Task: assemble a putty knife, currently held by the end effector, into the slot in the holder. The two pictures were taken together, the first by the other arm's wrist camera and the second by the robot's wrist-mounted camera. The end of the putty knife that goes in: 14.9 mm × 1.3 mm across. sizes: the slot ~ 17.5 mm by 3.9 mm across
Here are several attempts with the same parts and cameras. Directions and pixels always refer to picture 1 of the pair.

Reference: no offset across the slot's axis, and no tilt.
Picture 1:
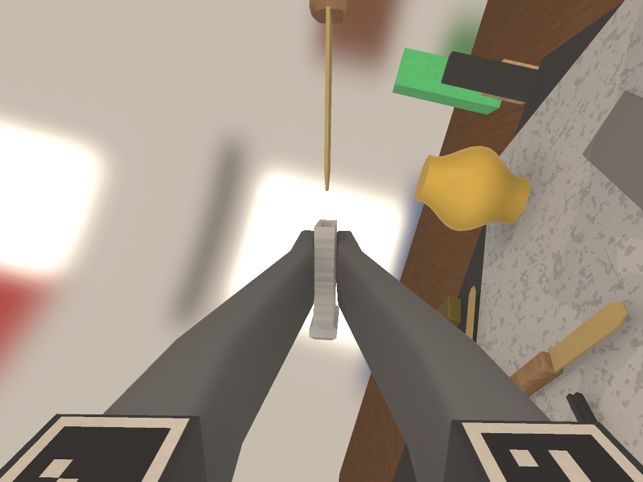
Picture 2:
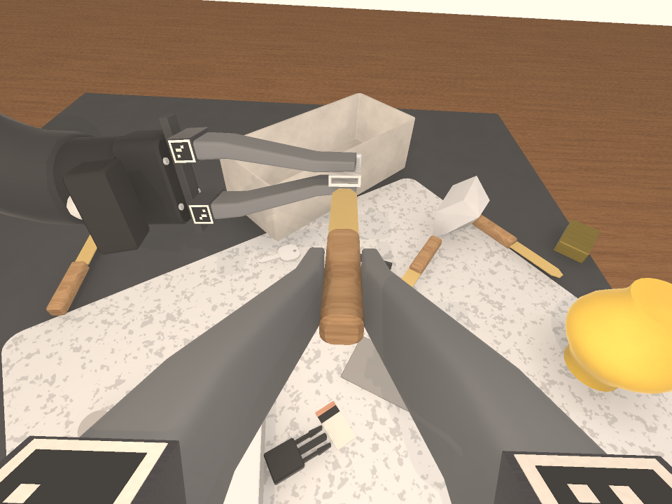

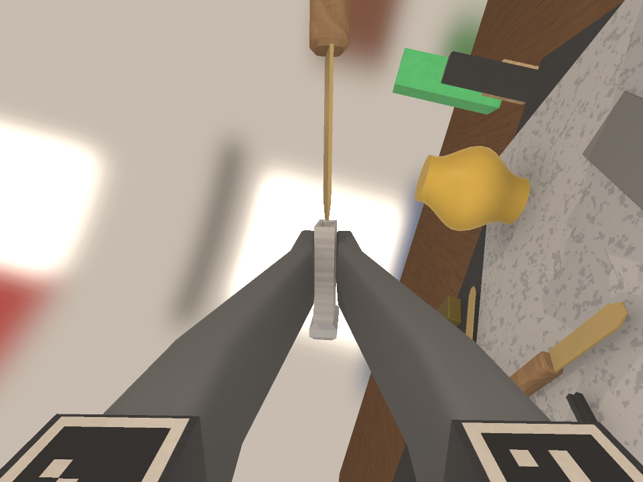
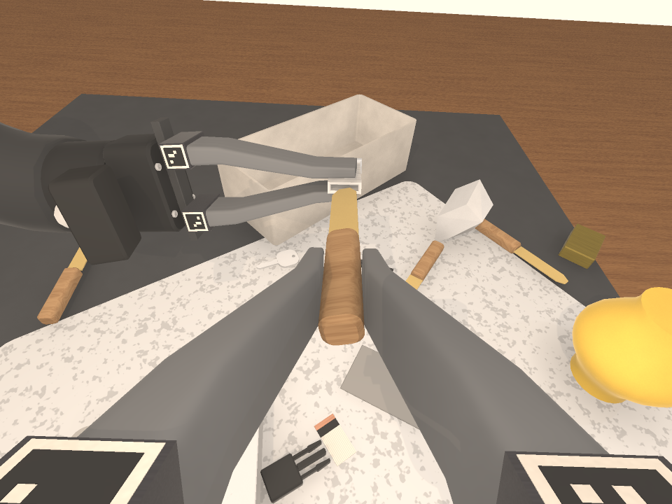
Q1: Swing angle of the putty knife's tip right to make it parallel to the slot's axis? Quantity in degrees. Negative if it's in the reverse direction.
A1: 0

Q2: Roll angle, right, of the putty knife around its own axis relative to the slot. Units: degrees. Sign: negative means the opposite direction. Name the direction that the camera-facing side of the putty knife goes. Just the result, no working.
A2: 12
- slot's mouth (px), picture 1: (326, 223)

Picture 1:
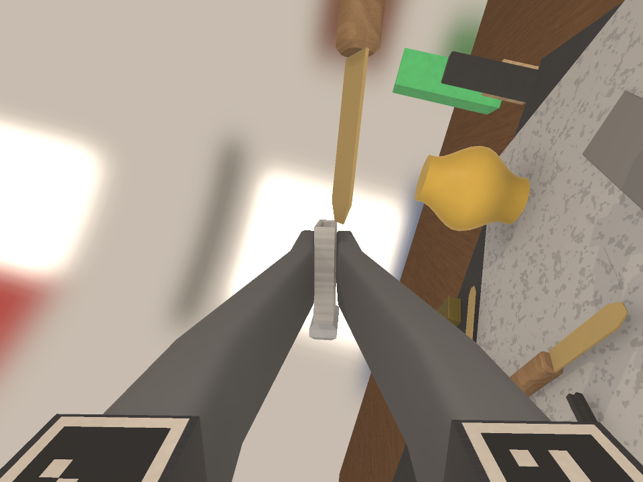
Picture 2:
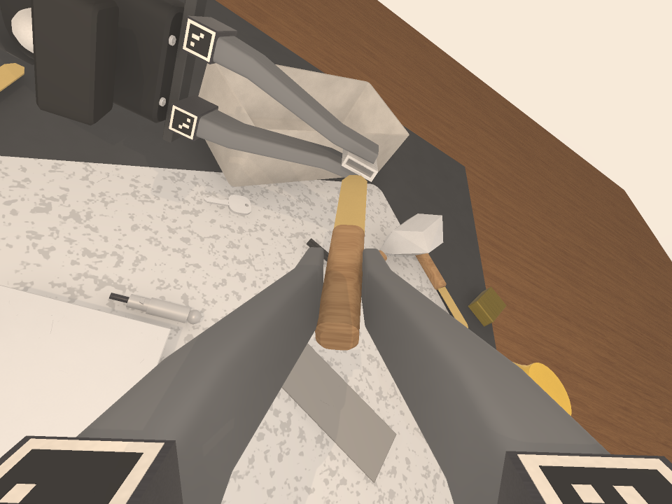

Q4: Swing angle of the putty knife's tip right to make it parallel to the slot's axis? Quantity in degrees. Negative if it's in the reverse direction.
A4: 5

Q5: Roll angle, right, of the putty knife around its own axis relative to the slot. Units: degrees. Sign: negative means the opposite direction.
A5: 29
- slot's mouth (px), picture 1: (326, 223)

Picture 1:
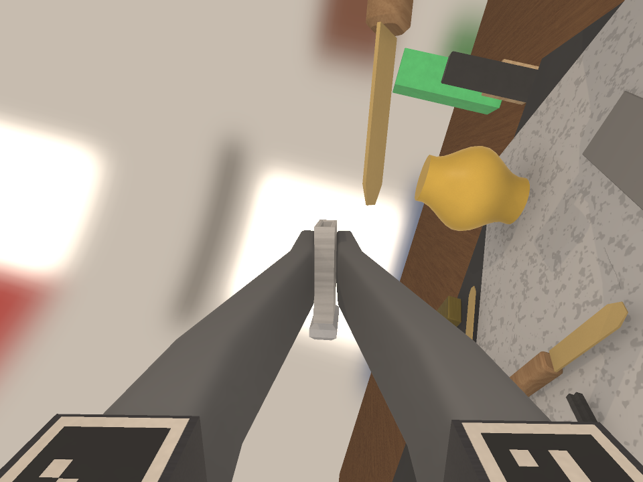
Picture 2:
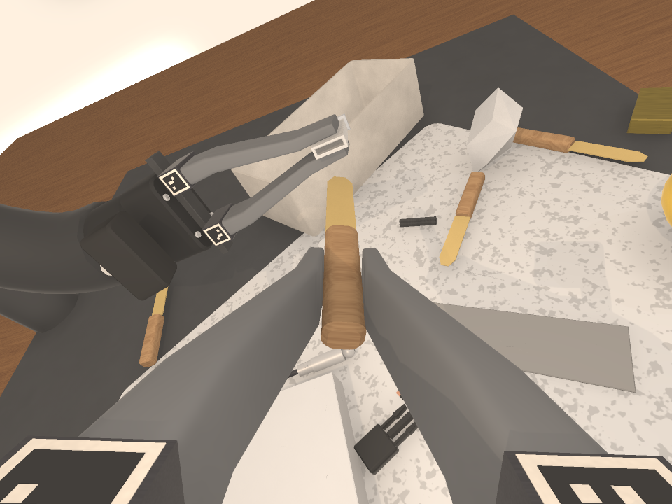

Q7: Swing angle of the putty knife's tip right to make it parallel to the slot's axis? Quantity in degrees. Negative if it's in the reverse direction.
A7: 3

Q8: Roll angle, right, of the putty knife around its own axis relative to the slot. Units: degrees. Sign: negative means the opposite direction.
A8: -28
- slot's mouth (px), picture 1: (326, 223)

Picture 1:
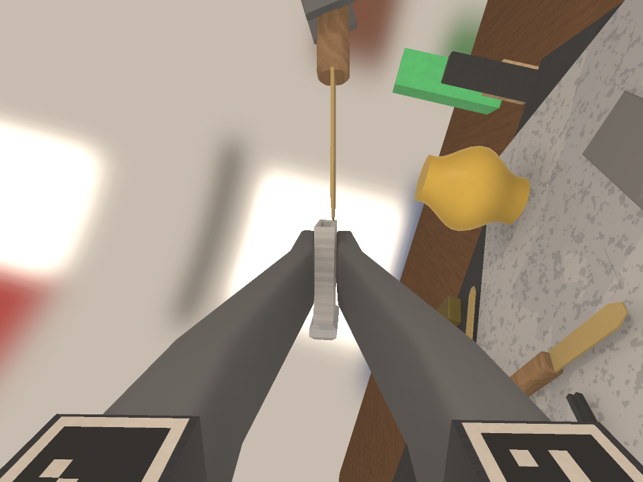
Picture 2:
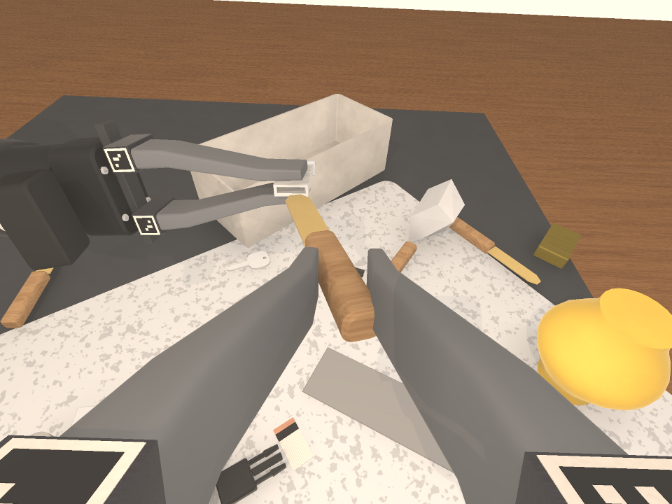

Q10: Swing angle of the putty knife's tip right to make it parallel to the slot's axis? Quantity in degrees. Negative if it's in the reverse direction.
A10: -1

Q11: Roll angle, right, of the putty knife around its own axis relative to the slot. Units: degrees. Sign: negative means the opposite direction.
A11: 0
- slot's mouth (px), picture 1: (326, 223)
